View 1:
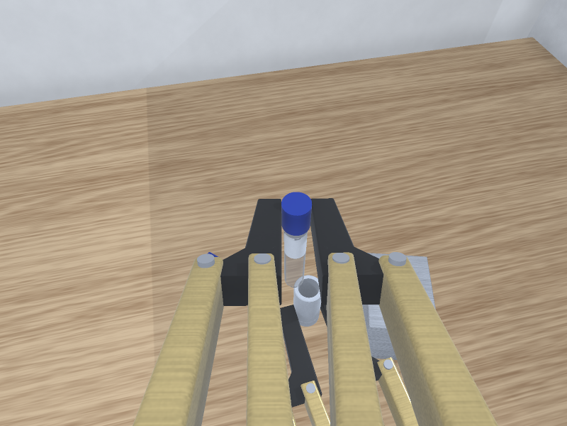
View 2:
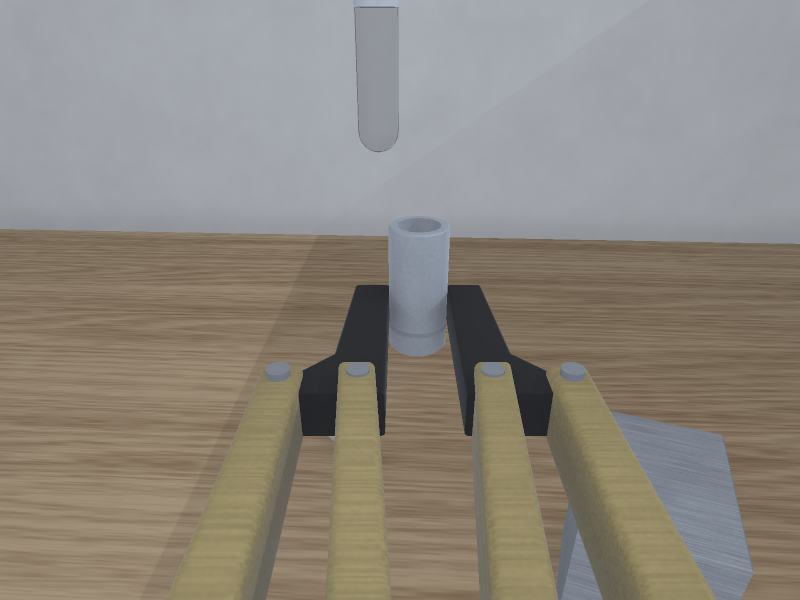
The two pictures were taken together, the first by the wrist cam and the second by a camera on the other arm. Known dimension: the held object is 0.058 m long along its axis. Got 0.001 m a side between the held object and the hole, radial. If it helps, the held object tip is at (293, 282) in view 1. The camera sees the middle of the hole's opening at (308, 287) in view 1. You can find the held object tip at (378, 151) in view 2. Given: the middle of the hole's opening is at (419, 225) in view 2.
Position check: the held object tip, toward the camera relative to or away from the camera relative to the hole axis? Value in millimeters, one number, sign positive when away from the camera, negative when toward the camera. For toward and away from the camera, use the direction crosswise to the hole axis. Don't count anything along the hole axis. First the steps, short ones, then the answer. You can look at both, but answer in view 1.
View 1: leading end at (293, 282), hole at (308, 287)
View 2: leading end at (378, 151), hole at (419, 225)
Let g be the gap along the axis, d the offset away from view 1's camera, and s the offset to the right in view 1
s ≈ -7.4 mm
In view 1 it looks 1.8 mm out along the axis: 0.46 g + 0.89 d + 0.04 s = 1.8
In view 2 it looks 16.4 mm out along the axis: 0.95 g + 0.3 d - 0.1 s = 16.4
Solving: g = 18.8 mm, d = -7.4 mm
Final answer: -7.4
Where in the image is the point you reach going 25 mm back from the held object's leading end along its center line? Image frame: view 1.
(294, 254)
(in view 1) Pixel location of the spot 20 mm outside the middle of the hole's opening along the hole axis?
(310, 268)
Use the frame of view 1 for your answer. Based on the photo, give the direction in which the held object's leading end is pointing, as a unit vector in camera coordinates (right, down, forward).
[0.01, 0.62, 0.79]
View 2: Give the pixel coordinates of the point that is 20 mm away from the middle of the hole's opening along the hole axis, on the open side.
(420, 142)
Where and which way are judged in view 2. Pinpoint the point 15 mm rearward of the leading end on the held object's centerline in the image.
(377, 80)
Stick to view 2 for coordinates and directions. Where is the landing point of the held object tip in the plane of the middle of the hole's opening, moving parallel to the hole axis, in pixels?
(380, 230)
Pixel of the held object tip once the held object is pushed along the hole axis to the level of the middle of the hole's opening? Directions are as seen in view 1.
(293, 299)
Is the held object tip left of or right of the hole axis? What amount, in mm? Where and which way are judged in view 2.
9.6 mm left
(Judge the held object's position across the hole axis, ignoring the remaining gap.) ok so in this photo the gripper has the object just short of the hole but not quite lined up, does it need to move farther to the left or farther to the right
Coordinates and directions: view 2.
farther to the right
